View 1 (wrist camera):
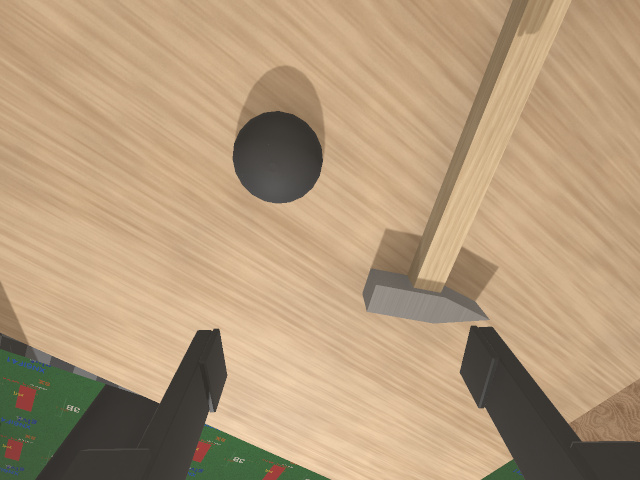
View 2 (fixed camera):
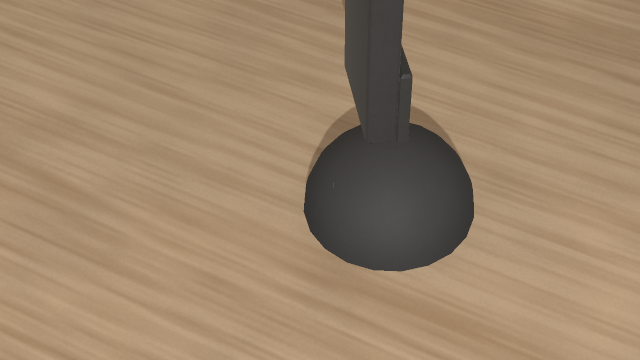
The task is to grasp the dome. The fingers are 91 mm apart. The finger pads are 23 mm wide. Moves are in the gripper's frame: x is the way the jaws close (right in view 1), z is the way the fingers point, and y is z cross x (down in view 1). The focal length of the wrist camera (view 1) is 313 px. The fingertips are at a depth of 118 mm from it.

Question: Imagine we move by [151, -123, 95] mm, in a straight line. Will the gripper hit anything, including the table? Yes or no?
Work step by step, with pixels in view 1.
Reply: Path of the gripper's tip: [344, 350] to [637, 18]
Height above the table: 92 mm to -3 mm
After 176 mm, a finger hits the hammer at [490, 94].
Answer: Yes
